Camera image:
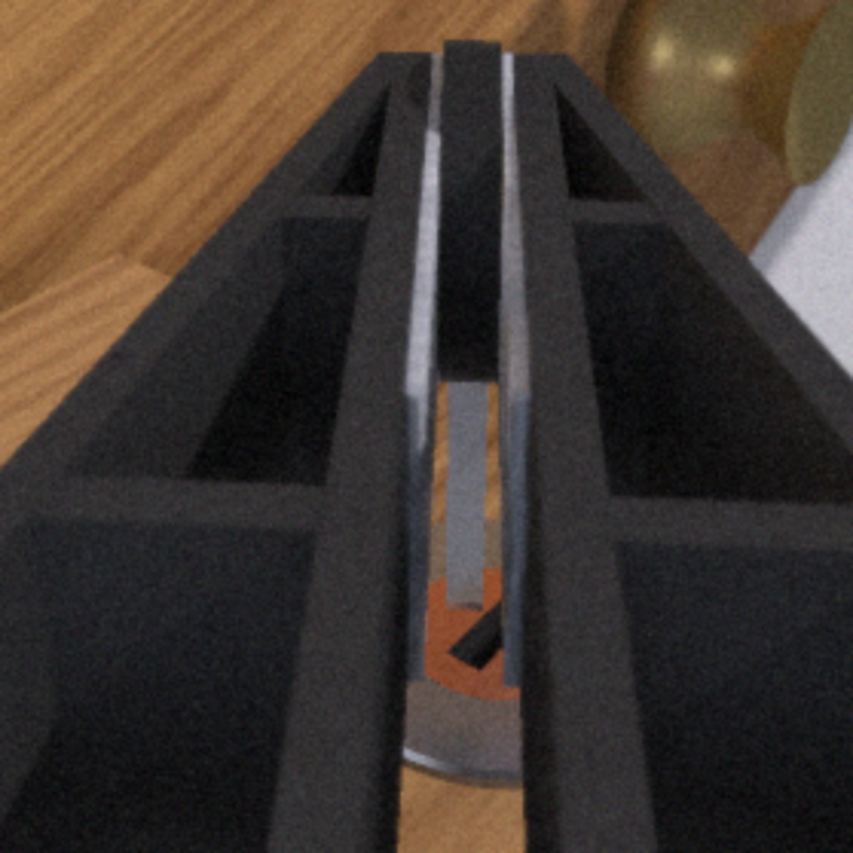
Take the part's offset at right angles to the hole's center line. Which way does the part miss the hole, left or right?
left
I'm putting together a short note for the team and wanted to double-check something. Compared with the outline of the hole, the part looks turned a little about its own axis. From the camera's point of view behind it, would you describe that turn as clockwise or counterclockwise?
Counterclockwise
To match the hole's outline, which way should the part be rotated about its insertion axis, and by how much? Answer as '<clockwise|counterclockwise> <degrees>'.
clockwise 35
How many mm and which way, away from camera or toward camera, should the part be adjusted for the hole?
4.3 mm away from the camera.
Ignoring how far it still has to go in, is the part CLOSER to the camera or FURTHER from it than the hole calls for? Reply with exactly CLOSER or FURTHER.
CLOSER
